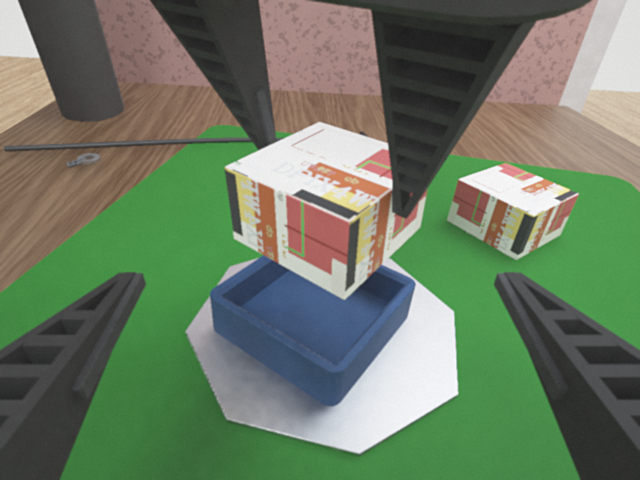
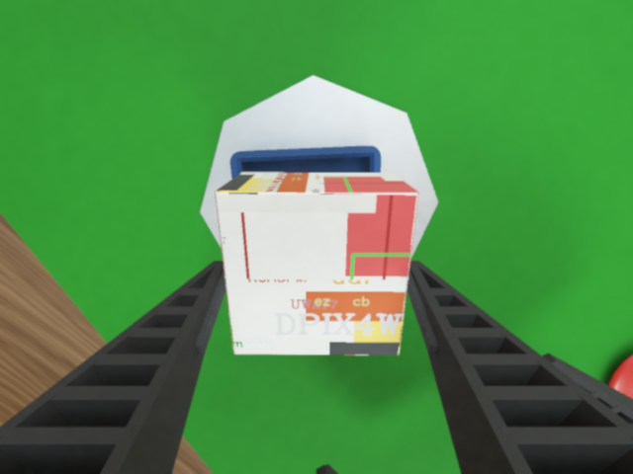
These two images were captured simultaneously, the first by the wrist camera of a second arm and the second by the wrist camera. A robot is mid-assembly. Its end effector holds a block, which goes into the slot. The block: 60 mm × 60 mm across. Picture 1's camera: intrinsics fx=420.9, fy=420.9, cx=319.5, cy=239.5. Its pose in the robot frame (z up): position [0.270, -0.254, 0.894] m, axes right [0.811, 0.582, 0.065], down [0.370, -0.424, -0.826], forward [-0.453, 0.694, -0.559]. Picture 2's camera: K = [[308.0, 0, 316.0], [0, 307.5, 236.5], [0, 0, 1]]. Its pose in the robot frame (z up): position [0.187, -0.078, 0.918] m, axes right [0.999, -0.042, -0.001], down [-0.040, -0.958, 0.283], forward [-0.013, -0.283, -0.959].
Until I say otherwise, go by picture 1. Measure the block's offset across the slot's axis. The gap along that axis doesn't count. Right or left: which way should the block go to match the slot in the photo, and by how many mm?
Left, 4 mm

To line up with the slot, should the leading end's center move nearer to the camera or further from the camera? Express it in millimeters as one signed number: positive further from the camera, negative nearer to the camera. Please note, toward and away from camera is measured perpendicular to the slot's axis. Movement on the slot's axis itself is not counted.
3

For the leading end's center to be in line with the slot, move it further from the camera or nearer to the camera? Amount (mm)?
Further, 3 mm

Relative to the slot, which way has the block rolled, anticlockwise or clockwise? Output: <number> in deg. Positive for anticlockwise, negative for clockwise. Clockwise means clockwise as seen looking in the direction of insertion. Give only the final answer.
-2.5

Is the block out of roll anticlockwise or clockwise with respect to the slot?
Clockwise

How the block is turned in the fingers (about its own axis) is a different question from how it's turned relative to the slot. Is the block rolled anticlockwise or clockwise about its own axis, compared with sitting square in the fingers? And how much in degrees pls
Clockwise, 0.1°

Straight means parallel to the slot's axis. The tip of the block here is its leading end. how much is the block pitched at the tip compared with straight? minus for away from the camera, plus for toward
-3.4°

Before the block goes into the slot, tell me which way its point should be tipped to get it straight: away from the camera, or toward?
Toward

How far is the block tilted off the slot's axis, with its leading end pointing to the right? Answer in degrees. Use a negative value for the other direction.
2.9

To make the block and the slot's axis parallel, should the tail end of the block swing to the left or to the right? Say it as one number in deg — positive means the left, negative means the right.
-2.9
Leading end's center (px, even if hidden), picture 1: (329, 234)
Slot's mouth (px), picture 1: (316, 287)
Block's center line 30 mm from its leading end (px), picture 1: (330, 175)
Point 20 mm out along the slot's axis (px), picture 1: (319, 255)
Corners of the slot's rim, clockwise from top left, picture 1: (220, 292), (304, 235), (405, 281), (334, 361)
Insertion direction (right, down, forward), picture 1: [-0.07, 0.83, 0.56]
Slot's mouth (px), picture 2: (308, 222)
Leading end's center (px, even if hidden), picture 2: (317, 241)
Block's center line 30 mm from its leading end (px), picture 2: (316, 273)
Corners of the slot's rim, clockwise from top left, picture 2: (240, 162), (370, 156), (369, 276), (253, 281)
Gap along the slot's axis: 34 mm
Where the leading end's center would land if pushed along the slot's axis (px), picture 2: (317, 223)
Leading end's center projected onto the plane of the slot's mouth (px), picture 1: (323, 291)

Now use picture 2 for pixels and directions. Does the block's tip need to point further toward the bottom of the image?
Yes
